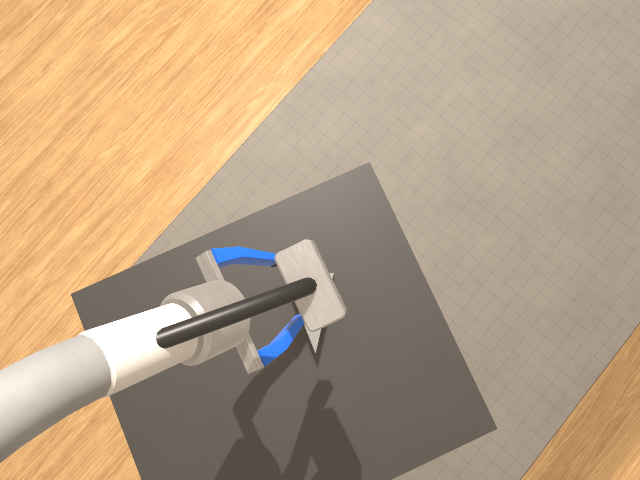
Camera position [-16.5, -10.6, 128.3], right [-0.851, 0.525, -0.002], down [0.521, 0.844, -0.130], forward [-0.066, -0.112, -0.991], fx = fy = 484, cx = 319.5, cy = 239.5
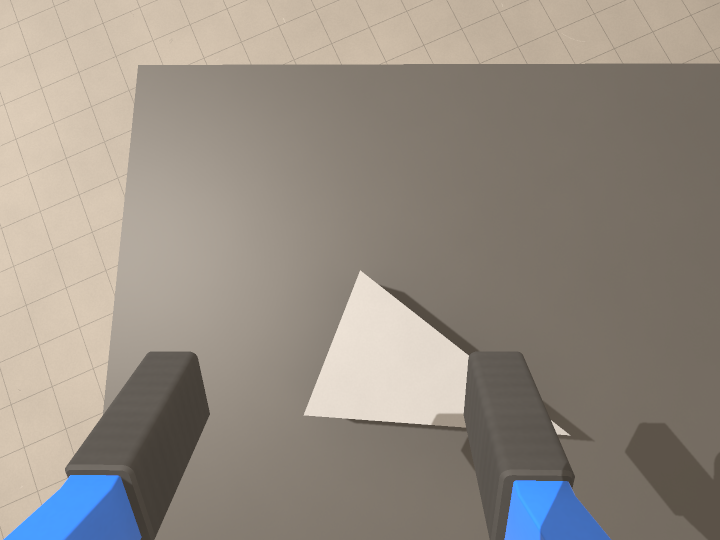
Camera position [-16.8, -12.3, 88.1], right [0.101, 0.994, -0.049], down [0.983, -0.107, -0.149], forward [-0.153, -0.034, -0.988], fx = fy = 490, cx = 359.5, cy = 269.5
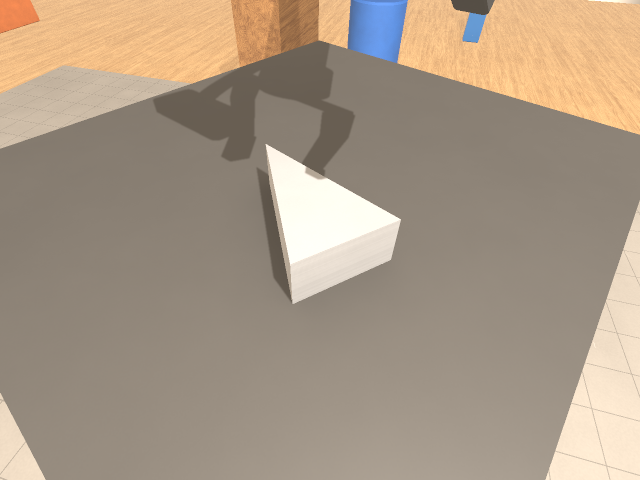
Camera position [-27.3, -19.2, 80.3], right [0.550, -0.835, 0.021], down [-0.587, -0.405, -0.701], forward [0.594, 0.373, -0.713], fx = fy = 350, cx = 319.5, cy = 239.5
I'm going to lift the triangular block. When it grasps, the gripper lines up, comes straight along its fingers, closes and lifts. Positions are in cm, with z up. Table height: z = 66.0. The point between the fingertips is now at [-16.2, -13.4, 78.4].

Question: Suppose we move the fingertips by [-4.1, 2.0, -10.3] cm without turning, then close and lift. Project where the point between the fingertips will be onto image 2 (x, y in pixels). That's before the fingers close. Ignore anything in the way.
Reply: [396, 258]

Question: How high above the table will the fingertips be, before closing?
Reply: 2.1 cm

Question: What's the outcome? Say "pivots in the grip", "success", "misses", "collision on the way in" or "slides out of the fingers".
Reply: slides out of the fingers
